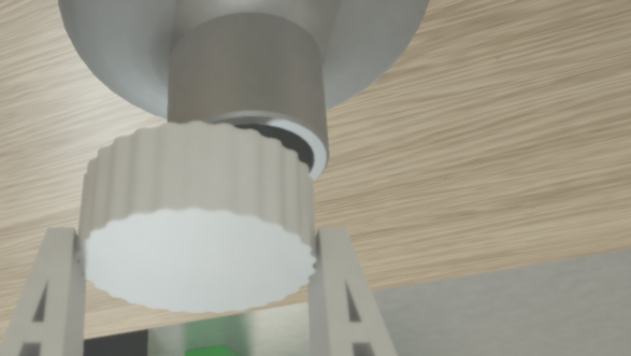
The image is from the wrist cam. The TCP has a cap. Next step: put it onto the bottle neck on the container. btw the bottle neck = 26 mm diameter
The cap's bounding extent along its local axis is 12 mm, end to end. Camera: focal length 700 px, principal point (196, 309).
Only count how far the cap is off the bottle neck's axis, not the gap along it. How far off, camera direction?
9.2 mm too close to the camera.
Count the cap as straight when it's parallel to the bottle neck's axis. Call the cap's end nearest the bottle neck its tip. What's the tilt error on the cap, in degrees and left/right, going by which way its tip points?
2° right
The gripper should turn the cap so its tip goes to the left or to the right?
So the tip goes to the left.
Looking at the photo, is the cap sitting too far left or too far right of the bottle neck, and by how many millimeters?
Too far left, 7.5 mm
